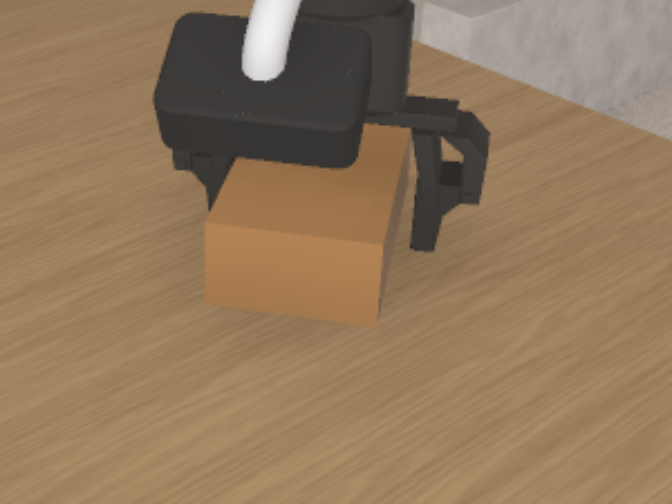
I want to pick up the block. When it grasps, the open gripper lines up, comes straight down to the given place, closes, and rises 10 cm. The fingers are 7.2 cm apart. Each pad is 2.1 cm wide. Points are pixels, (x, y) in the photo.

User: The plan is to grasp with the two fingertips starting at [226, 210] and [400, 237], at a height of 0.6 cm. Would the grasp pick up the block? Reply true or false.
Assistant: true
